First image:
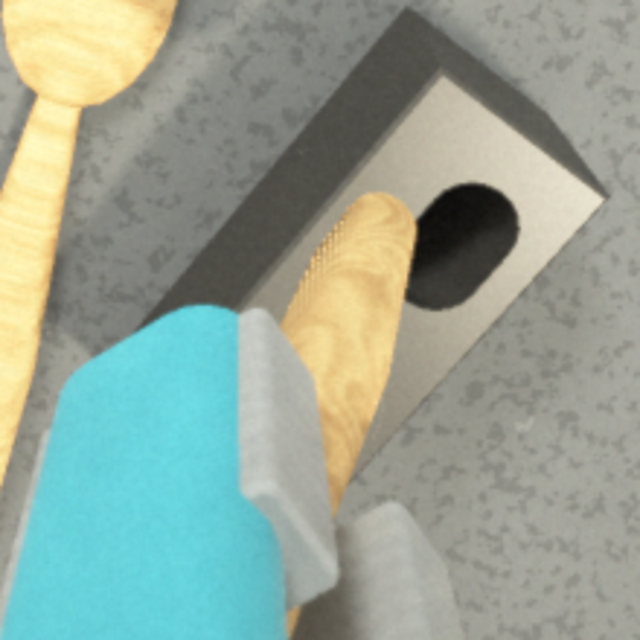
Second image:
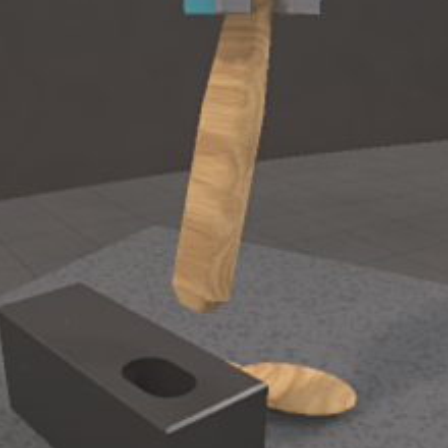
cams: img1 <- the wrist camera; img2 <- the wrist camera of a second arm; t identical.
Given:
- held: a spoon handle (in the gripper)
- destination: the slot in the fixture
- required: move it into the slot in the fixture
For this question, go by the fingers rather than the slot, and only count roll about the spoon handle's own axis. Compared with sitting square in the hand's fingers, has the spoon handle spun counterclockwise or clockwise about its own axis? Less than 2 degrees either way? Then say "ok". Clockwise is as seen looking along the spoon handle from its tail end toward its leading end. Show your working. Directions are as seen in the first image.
Across its leading end, its midline runs from (348, 228) to (381, 254)
Square in the fingers, that would run from (353, 223) to (375, 259)
So it's rolled about 22° counterclockwise
=> counterclockwise
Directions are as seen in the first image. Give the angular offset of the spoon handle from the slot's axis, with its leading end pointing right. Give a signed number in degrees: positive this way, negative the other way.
+8
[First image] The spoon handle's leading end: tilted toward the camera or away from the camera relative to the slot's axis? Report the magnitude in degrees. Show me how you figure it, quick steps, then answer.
Leading end at (364, 241)
30 mm back along its center line: (338, 319)
If it were straight, that would be at (393, 361)
The difference has a component of 51.0 px toward the camera
At about 8.7 px/mm, that's 51.0 / 8.7 = 5.9 mm
Its tail end leans asin(5.9 / 30) = 11° that way, so its leading end points away from the camera
=> away, 11 degrees
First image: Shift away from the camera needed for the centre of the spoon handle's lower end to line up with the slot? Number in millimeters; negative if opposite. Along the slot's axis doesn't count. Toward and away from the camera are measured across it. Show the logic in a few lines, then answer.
The first image: leading end at (364, 241), slot at (453, 247)
The second image: leading end at (196, 306), slot at (158, 376)
Let g be the gap along the axis, d the offset away from the first image's camera, and s the offset to the right in the first image
s ≈ -11.1 mm
In the first image it looks -4.5 mm out along the axis: 0.44 g + 0.89 d + 0.06 s = -4.5
In the second image it looks 16.7 mm out along the axis: 0.86 g - 0.02 d - 0.5 s = 16.7
Solving: g = 12.7 mm, d = -10.6 mm
=> +10.6
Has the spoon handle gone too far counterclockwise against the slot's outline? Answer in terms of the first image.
Yes
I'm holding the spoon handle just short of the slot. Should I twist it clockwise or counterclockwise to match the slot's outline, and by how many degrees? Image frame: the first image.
Clockwise, 3 degrees.
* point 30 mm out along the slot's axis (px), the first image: (497, 357)
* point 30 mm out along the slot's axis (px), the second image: (155, 257)
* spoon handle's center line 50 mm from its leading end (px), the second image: (233, 103)
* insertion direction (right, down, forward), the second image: [0.02, 0.91, 0.41]
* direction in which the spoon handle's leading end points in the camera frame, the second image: [-0.16, 0.95, 0.26]
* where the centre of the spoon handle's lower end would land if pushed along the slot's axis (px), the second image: (196, 352)
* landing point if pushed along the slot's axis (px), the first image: (355, 203)
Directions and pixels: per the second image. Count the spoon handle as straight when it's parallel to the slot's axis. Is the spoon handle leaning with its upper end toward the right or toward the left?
Its upper end is leaning toward the right.
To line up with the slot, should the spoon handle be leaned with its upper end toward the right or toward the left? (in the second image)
Its upper end should be leaned toward the left.
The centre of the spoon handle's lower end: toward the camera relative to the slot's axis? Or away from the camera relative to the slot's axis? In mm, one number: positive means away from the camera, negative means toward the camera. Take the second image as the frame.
+11.9
